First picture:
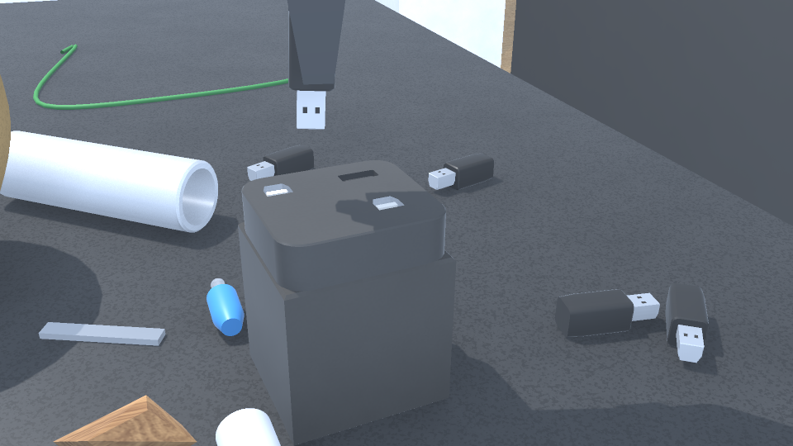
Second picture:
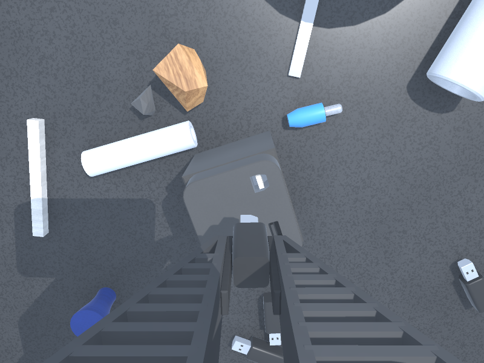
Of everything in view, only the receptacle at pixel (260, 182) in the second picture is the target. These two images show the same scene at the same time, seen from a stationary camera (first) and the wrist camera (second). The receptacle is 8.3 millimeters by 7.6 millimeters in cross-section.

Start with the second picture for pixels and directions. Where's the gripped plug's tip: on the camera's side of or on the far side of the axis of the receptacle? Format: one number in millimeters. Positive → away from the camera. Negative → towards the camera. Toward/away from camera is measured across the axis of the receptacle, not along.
11
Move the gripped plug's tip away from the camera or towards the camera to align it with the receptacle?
towards
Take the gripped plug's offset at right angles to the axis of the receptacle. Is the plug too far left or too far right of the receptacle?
left
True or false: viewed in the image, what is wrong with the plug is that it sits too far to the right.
False
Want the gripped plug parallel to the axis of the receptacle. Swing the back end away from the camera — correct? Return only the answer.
no
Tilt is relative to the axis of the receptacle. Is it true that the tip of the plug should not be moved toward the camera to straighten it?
Yes
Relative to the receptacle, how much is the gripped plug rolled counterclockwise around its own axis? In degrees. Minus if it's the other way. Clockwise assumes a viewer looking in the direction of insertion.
-17.3
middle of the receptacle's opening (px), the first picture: x=276, y=189
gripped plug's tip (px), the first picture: x=310, y=125
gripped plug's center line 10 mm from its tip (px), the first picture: x=310, y=91
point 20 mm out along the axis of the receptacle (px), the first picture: x=272, y=128
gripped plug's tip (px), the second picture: x=249, y=223
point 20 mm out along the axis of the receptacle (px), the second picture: x=261, y=196
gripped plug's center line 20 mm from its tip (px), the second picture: x=250, y=246
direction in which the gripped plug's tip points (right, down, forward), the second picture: [0.00, -0.34, 0.94]
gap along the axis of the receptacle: 22 mm
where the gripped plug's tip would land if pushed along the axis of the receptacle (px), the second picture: x=249, y=204
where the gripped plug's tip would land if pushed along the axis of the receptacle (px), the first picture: x=313, y=194
